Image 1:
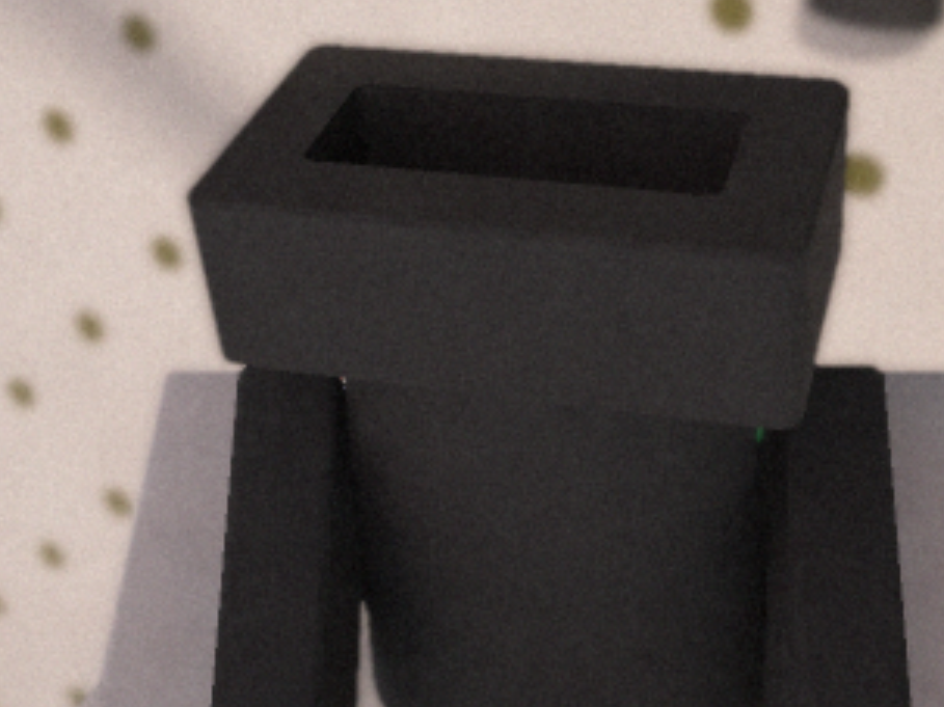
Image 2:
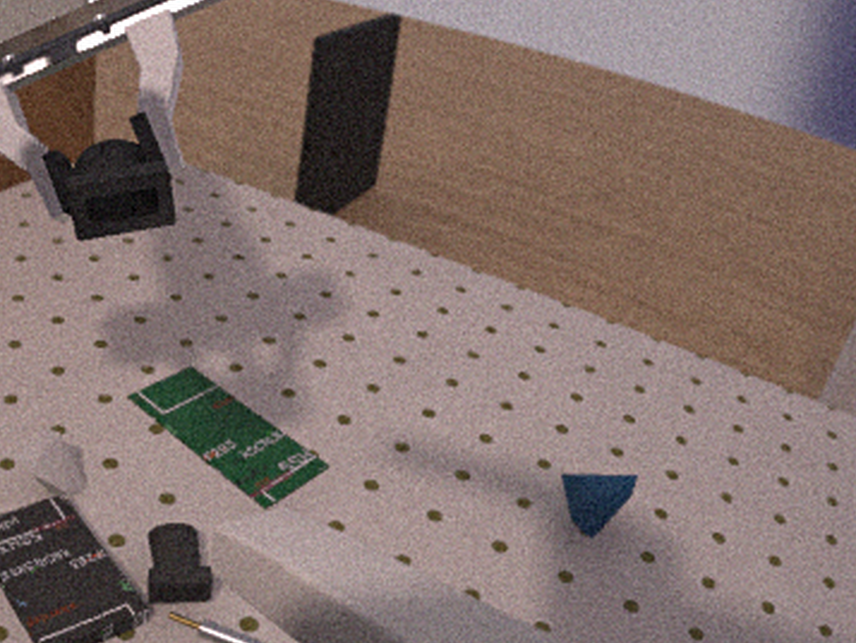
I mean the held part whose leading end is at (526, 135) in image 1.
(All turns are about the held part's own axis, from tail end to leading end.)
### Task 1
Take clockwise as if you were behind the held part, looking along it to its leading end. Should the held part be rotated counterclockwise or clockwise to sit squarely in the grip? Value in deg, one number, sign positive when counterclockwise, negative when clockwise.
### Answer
-15
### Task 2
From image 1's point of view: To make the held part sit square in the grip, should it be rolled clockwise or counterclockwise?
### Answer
Counterclockwise
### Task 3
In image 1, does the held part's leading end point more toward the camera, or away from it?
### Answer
Toward
